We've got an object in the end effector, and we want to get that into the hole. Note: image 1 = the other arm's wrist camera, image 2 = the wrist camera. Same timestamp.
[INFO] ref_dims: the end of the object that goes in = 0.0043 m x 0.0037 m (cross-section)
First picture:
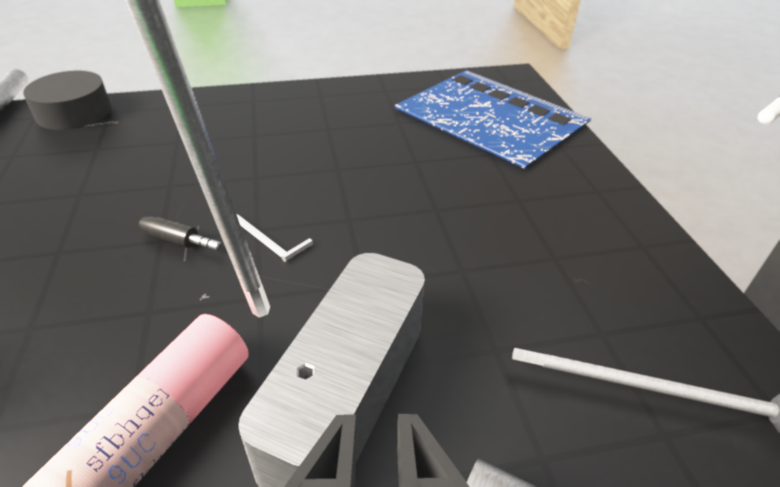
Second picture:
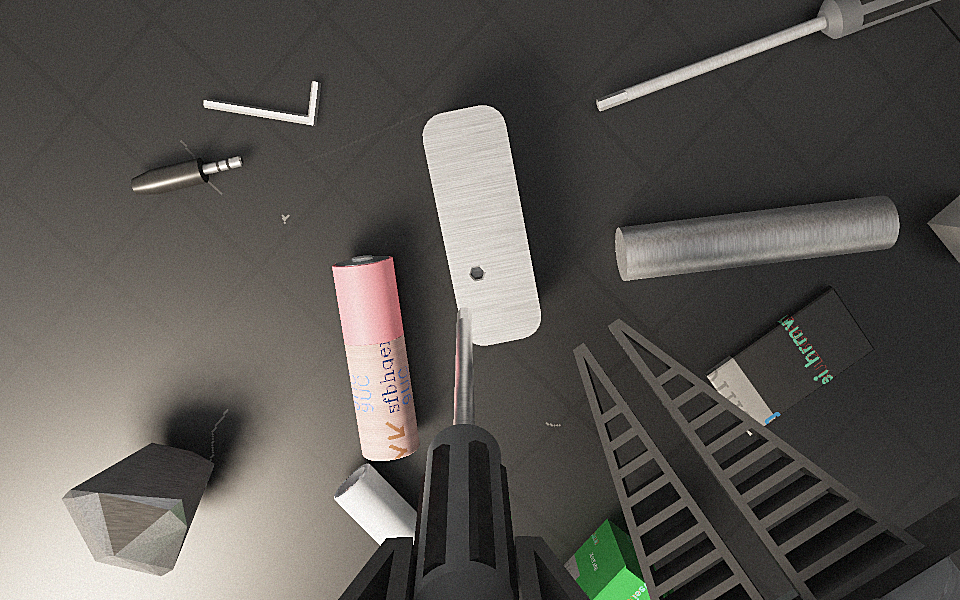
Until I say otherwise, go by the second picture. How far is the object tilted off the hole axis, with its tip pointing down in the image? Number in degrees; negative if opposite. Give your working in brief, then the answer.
Tip at (464, 313)
50 mm back along its center line: (464, 384)
If it were straight, that would be at (464, 359)
The difference has a component of 25.1 px down in the image
At about 4.29 px/mm, that's 25.1 / 4.29 = 5.9 mm
Its rear end leans asin(5.9 / 50) = 7° that way, so its tip points up in the image
So: -7
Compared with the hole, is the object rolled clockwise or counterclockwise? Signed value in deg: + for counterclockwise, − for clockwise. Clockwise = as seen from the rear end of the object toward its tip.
-12
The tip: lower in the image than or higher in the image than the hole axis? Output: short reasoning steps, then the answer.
Tip at (464, 313), hole at (477, 273)
Gap along the axis ≈ 29.4 mm
Pushed straight in, it lands at (464, 294)
Its miss has a component of 21.1 px down in the image
Scale that way ≈ 3.01 px/mm
Offset = 21.1 / 3.01 = 7.0 mm
So: lower
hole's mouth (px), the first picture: (305, 371)
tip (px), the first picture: (261, 310)
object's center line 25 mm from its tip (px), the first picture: (234, 239)
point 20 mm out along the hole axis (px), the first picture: (298, 325)
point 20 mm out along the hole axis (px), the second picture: (478, 283)
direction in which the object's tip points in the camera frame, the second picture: [-0.02, -0.30, 0.95]
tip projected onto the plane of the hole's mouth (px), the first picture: (276, 381)
